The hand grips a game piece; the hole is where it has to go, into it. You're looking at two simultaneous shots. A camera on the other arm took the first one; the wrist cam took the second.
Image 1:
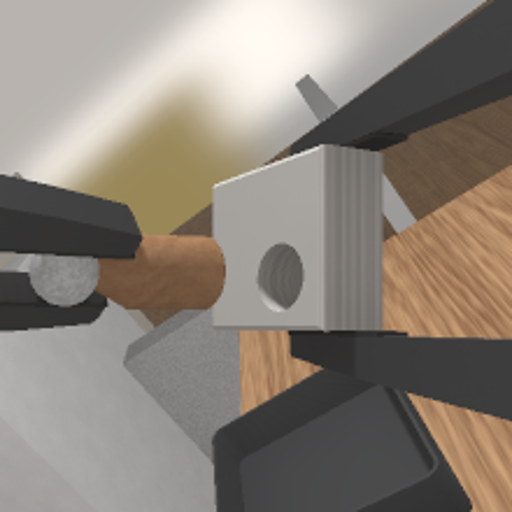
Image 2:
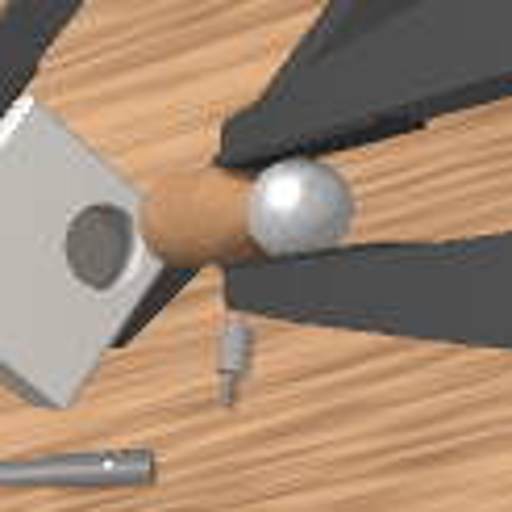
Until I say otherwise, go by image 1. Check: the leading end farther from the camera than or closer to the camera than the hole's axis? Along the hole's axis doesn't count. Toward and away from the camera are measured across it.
closer
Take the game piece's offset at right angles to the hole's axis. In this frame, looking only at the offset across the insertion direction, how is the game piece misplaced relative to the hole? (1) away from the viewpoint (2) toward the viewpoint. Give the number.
2
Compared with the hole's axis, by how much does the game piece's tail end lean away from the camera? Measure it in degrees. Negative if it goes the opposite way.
3
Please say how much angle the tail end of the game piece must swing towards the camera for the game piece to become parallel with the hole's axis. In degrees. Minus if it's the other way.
3
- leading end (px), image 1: [207, 273]
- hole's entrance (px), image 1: [279, 277]
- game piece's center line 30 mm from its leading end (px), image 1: [54, 270]
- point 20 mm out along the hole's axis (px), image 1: [196, 274]
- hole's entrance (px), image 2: [104, 246]
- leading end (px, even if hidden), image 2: [179, 219]
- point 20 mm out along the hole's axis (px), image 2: [168, 236]
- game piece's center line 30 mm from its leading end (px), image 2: [308, 208]
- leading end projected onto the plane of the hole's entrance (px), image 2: [115, 231]
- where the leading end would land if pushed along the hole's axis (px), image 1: [289, 276]
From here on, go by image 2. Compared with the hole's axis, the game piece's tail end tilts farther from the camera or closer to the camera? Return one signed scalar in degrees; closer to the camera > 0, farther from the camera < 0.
2
